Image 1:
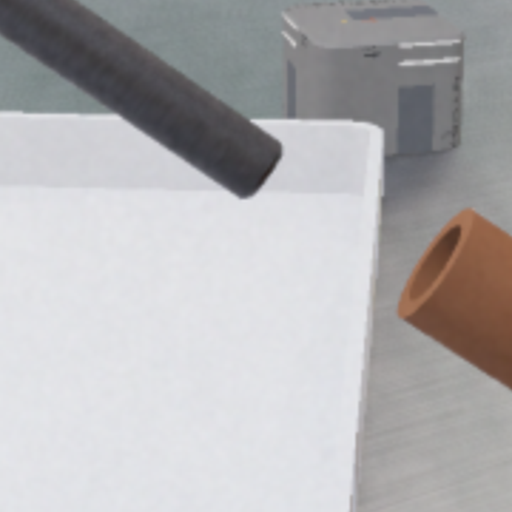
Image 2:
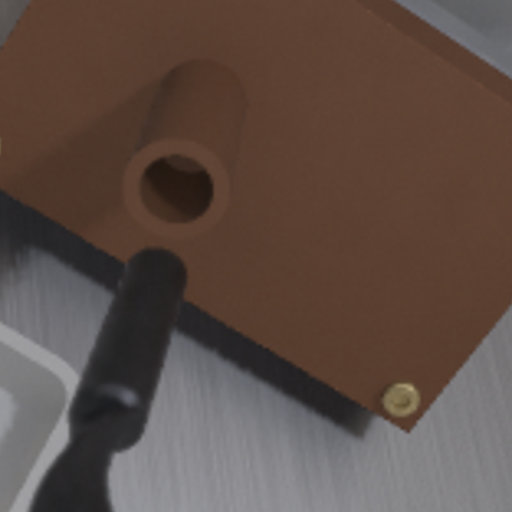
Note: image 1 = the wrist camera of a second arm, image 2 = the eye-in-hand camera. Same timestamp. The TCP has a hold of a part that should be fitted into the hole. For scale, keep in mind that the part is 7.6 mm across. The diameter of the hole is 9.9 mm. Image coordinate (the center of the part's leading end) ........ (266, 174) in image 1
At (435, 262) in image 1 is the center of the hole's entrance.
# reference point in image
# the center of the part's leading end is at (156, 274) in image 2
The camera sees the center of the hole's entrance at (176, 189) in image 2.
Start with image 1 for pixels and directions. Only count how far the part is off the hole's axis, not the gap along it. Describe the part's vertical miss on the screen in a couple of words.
Too far down
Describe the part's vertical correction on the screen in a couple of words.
Move it up
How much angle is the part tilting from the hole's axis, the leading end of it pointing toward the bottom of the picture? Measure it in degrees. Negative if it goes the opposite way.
+1
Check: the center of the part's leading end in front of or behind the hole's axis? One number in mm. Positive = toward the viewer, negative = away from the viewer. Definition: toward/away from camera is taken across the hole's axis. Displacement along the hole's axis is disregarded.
+0.5
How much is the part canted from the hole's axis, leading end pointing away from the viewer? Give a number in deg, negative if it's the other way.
-1
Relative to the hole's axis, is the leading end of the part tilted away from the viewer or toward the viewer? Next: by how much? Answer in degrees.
1° toward
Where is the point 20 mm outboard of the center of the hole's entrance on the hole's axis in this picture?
(285, 163)
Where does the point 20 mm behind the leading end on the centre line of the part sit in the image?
(111, 67)
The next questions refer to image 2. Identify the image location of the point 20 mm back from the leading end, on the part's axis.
(129, 353)
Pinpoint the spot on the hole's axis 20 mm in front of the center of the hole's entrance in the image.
(157, 253)
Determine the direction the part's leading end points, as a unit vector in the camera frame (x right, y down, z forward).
[0.01, -0.29, 0.96]
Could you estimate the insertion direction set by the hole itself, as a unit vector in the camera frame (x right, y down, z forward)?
[0.00, -0.32, 0.95]
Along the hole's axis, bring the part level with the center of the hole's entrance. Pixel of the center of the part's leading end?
(176, 204)
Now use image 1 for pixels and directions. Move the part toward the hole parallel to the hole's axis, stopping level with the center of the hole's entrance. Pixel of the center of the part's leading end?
(425, 279)
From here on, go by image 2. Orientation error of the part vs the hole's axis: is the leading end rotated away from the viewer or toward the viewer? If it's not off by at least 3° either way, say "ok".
ok
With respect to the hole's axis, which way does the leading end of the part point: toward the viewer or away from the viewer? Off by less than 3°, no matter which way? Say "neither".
neither
